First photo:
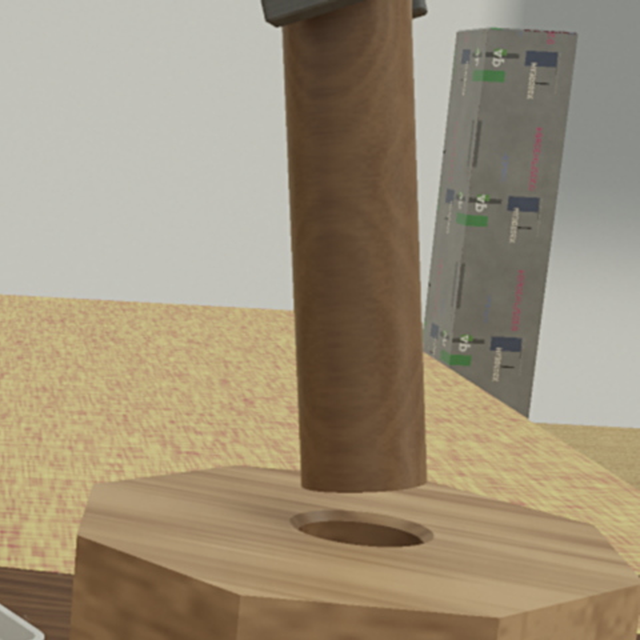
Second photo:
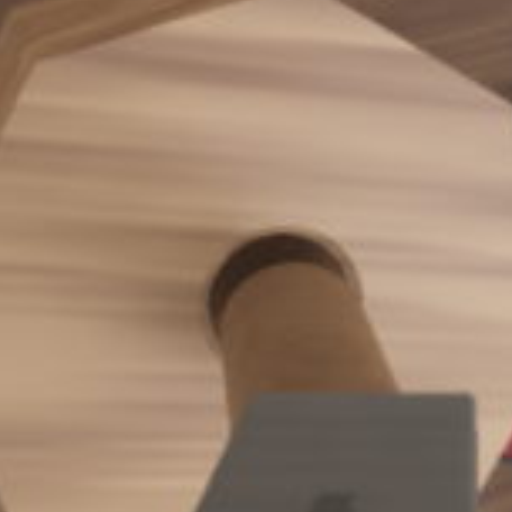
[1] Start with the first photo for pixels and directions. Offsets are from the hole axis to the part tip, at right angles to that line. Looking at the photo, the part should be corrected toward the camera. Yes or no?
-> No

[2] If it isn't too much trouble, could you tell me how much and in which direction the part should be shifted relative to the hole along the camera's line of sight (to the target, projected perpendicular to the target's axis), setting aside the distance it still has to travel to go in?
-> 2.1 mm away from the camera

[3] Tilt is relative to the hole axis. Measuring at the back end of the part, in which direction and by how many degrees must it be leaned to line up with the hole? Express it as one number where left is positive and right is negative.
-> -8°

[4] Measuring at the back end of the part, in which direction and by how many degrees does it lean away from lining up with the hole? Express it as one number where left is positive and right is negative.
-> +8°

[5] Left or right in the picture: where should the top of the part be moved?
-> Right

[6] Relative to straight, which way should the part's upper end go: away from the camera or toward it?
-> Its upper end should go toward the camera.

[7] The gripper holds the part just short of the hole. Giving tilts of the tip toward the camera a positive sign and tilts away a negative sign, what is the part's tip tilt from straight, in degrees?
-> +4°

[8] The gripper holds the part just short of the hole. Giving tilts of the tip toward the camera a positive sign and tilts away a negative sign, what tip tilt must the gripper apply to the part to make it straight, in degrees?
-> -4°
